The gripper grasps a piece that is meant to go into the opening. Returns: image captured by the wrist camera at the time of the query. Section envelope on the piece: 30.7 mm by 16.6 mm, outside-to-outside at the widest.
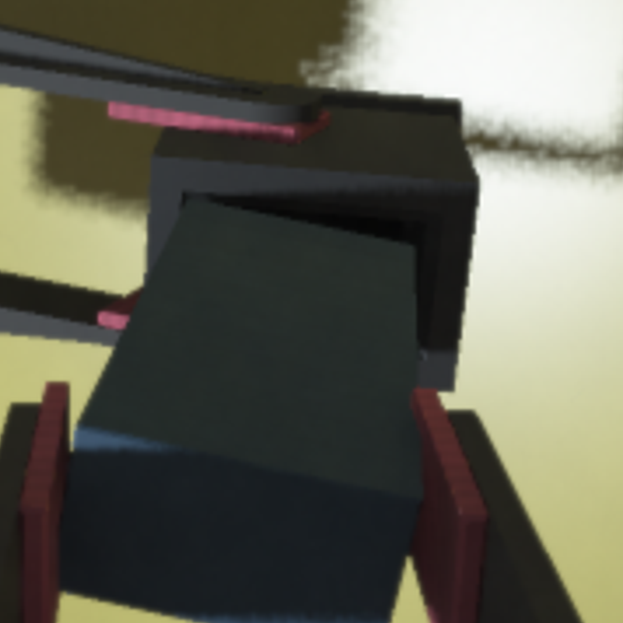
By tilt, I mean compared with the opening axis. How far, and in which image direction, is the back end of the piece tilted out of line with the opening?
3° to the left
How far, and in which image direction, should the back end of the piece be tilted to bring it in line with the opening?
3° to the right
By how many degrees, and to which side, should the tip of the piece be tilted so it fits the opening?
3° to the left
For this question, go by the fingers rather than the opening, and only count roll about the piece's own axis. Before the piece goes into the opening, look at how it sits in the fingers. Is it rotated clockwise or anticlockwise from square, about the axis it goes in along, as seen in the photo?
It's rotated clockwise from square.
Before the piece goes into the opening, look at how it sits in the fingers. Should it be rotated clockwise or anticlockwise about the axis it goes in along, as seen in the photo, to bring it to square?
It should be rotated anticlockwise.
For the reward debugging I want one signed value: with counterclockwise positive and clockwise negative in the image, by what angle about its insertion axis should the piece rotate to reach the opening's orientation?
7°
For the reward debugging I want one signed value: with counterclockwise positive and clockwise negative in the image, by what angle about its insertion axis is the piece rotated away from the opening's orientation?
-7°
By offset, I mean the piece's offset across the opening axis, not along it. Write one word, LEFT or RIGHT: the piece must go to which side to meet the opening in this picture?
RIGHT
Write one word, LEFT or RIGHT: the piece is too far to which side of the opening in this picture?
LEFT
